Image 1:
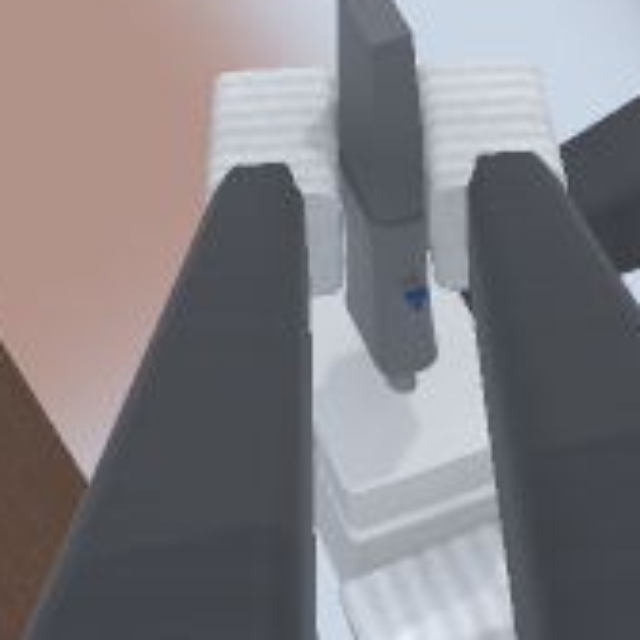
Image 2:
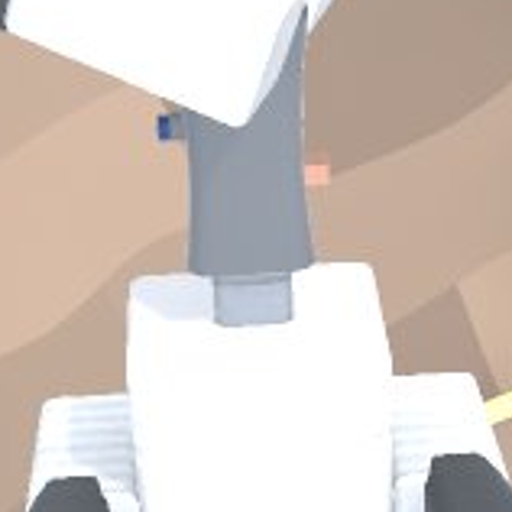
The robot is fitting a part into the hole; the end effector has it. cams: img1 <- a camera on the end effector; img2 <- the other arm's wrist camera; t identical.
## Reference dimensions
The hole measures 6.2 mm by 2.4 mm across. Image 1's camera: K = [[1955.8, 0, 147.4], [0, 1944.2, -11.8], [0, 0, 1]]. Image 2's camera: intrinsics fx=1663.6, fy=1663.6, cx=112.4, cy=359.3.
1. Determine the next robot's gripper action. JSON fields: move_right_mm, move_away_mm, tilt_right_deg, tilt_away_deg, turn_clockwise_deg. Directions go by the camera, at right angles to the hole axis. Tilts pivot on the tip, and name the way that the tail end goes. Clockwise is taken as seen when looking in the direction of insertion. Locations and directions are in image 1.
{"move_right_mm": 0.0, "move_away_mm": -0.1, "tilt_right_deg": 0, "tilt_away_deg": 0, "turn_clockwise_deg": 0}
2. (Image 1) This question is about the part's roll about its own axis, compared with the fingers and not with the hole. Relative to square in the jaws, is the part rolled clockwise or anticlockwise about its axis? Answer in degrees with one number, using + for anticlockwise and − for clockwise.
20
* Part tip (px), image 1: (392, 361)
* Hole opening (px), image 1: (392, 362)
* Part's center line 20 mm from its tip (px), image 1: (384, 211)
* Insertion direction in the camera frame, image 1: [0.11, 0.69, 0.71]
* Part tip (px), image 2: (254, 315)
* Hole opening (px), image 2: (253, 317)
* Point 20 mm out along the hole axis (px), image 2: (239, 76)
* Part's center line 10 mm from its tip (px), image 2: (247, 200)
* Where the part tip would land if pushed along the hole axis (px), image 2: (254, 317)
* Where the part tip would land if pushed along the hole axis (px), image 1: (392, 362)
